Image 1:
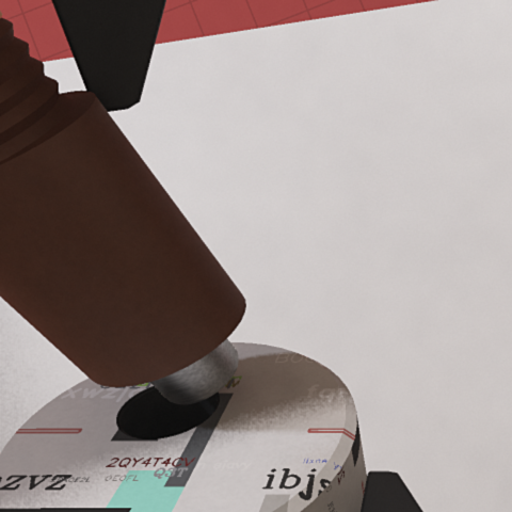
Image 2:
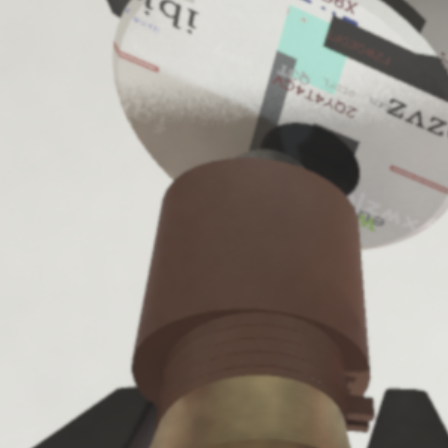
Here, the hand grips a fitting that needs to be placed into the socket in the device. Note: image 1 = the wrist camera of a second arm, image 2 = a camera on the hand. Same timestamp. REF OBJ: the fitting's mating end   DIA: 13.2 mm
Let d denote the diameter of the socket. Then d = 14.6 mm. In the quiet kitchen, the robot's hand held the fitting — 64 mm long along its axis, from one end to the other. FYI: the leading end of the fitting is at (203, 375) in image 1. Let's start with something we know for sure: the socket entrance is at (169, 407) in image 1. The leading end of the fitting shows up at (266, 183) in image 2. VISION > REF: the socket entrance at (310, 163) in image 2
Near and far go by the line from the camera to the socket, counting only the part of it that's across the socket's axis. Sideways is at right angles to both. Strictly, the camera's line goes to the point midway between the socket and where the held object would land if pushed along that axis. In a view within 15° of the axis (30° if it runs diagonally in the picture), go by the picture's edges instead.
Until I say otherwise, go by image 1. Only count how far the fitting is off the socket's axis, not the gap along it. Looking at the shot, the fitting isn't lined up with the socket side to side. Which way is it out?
Right
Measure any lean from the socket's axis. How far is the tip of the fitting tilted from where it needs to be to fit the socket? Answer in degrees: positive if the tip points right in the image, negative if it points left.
+19.4°
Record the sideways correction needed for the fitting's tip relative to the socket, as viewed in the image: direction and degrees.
Left, 19.4°
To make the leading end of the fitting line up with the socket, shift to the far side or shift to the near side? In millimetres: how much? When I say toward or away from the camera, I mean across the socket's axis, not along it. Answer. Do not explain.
near side, 2 mm
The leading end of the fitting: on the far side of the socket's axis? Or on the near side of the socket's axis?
far side
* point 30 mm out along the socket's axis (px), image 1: (104, 235)
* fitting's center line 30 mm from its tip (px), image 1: (69, 226)
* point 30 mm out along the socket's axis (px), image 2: (236, 293)
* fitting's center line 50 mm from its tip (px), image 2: (255, 418)
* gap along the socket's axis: 3 mm
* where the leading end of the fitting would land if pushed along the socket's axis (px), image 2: (273, 171)
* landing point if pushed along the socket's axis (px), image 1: (208, 390)
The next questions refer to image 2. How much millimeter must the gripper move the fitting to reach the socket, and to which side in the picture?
4 mm to the right
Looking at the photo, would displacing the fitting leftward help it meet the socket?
No
